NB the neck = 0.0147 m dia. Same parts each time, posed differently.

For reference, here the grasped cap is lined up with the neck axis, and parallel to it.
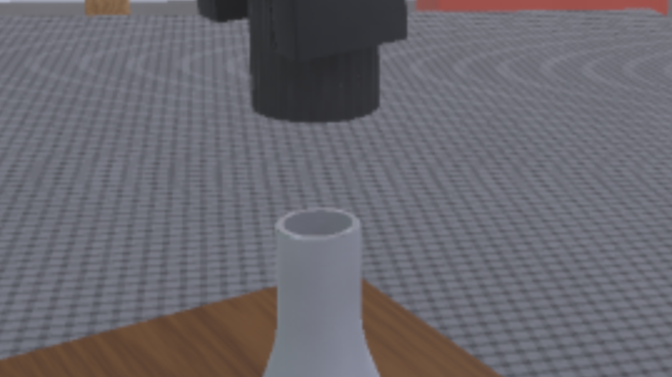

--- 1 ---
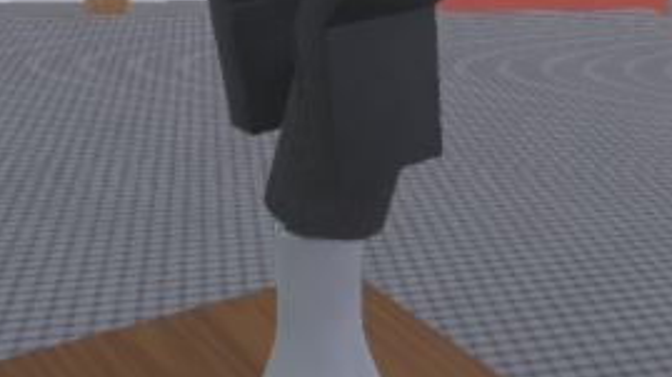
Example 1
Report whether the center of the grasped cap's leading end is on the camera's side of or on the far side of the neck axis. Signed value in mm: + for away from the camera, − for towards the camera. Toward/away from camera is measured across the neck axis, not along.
-1.4
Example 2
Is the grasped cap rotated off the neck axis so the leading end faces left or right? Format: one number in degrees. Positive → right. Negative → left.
-14.3
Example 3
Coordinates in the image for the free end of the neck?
[318, 222]
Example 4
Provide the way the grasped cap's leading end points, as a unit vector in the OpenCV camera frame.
[-0.30, 0.90, 0.31]

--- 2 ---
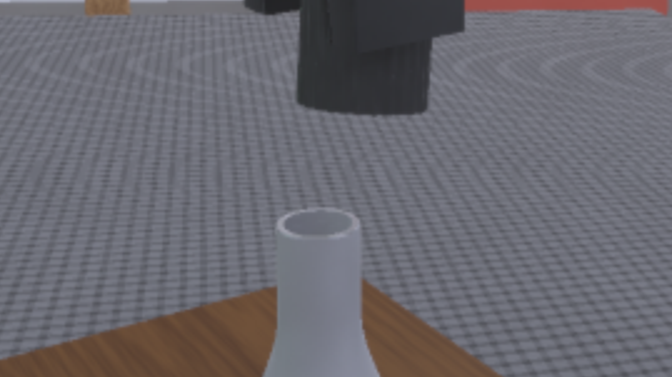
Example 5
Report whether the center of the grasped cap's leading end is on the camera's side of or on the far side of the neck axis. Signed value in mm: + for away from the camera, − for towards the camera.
-8.1
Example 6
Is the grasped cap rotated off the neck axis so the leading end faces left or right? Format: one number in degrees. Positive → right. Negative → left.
-3.4
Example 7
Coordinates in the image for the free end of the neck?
[318, 222]
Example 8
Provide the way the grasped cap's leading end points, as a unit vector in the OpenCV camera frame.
[-0.08, 0.99, 0.14]

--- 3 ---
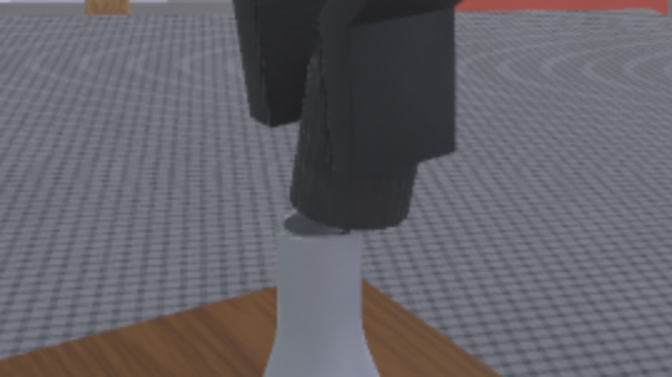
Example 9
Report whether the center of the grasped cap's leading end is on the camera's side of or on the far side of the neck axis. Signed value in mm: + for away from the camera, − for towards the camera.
2.5
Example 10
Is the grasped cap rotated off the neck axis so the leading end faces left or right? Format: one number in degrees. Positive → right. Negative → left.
-9.0
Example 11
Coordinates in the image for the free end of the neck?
[318, 222]
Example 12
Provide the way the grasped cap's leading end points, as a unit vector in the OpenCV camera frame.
[-0.21, 0.93, 0.31]

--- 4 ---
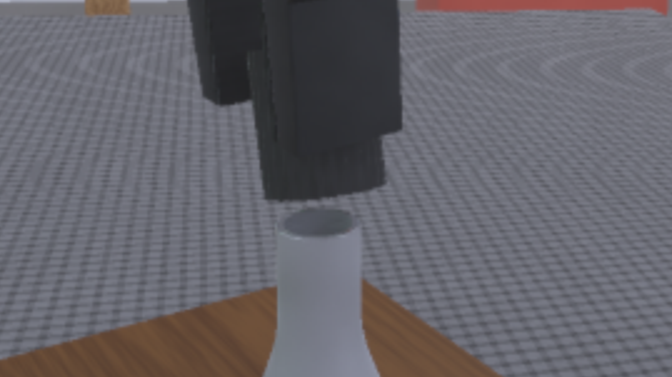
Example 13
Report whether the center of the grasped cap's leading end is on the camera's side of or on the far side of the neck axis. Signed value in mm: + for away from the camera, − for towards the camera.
1.5
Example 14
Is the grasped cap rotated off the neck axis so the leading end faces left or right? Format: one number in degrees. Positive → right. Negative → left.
5.8
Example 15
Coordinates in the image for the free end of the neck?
[318, 222]
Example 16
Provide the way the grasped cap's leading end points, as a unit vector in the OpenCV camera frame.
[0.10, 0.99, 0.07]

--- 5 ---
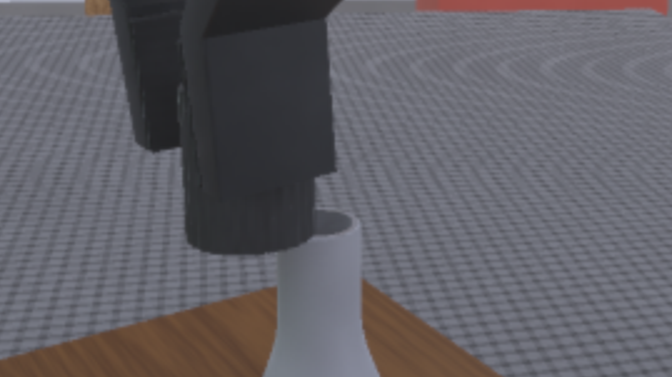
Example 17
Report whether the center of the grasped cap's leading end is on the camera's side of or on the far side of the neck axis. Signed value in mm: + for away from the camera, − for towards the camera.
-4.8
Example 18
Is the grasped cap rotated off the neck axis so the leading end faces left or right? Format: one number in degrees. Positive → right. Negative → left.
0.4
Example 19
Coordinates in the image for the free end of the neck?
[318, 222]
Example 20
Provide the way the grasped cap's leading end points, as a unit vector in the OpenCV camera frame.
[-0.03, 0.97, 0.24]

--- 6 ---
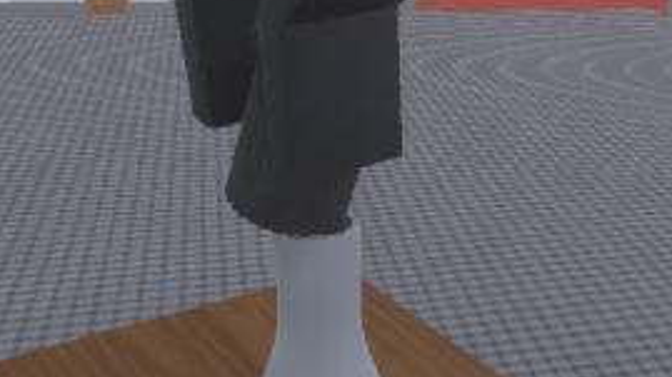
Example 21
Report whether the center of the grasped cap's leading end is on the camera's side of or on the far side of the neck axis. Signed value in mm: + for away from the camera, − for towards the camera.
2.1
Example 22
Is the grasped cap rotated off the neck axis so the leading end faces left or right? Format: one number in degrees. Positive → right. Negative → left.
-14.6
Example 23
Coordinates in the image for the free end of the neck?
[318, 222]
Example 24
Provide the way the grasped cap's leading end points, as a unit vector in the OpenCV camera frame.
[-0.34, 0.84, 0.42]
